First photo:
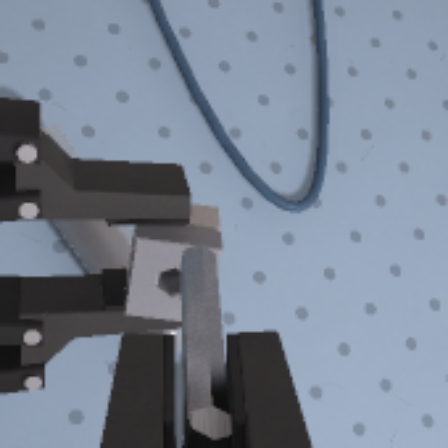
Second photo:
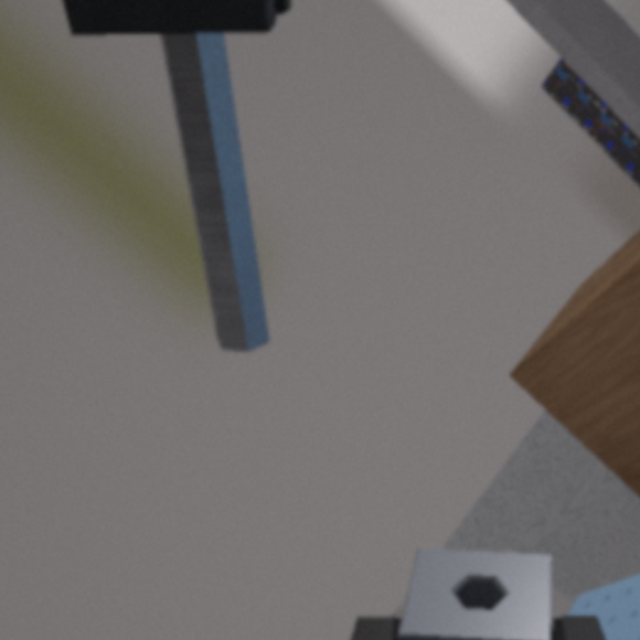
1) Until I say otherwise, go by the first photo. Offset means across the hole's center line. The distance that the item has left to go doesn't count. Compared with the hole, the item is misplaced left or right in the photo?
Right
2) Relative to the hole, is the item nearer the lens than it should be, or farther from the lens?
Nearer
